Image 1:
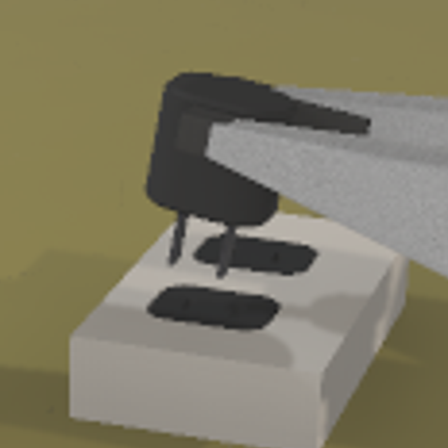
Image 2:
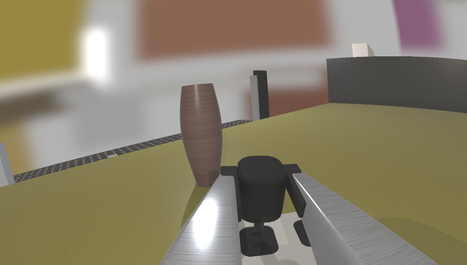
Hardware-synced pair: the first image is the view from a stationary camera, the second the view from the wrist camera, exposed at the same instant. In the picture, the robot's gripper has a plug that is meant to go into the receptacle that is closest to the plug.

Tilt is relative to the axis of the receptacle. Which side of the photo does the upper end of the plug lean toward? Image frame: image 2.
The right.

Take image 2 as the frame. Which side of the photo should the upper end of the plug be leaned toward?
The left.

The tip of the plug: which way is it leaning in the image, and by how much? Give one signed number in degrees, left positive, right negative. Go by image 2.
5.0°

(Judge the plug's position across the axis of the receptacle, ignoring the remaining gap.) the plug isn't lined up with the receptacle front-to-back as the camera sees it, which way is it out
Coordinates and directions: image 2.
back, away from the camera

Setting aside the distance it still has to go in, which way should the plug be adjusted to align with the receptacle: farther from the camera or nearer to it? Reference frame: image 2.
Nearer

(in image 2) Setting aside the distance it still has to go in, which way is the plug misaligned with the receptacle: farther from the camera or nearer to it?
Farther

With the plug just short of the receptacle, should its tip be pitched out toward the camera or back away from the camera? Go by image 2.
Out toward the camera
